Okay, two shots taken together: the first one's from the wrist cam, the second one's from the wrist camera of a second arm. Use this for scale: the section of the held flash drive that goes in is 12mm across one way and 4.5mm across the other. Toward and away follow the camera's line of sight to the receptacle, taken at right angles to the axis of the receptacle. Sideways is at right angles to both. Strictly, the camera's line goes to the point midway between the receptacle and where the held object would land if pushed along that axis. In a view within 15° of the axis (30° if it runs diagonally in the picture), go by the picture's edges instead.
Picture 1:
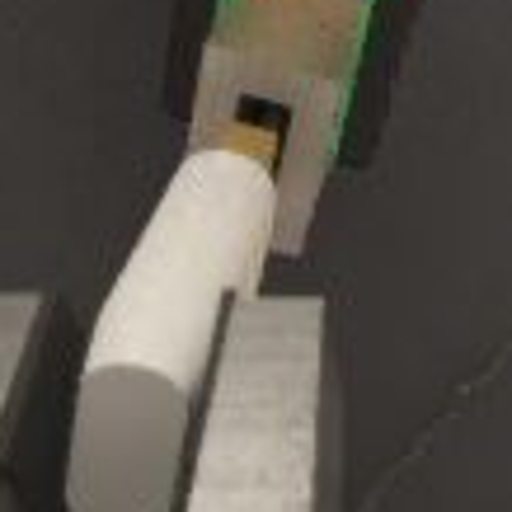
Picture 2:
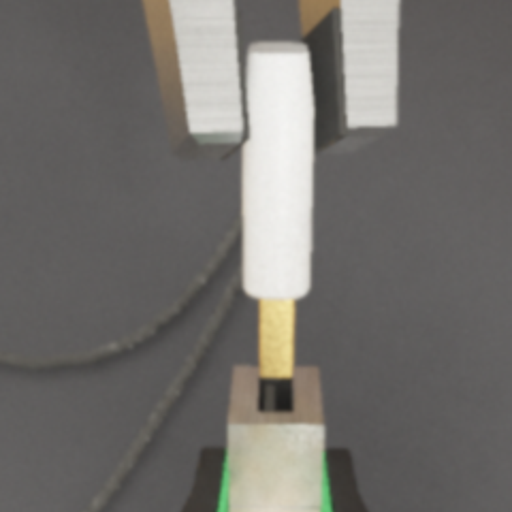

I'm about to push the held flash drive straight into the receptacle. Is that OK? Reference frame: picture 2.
Yes. It's lined up and straight, so slide it straight in.
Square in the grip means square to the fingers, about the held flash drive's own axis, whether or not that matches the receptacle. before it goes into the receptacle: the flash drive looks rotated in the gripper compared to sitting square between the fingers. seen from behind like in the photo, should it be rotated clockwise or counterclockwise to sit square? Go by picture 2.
counterclockwise
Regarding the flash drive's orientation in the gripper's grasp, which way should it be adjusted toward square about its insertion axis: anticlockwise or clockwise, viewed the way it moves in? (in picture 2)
Anticlockwise
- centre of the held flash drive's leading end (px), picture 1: (244, 180)
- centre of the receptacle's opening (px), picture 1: (254, 156)
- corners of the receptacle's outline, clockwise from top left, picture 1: (239, 91), (293, 107), (269, 216), (217, 202)
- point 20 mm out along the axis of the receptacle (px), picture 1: (210, 258)
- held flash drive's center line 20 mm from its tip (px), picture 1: (196, 291)
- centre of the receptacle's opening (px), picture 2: (275, 393)
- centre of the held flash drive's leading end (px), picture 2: (276, 361)
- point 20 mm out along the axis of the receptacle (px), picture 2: (276, 257)
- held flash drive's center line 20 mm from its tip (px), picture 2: (277, 219)
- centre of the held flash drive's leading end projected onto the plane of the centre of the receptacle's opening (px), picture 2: (276, 393)
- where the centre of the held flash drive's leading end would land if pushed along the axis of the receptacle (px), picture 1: (254, 157)
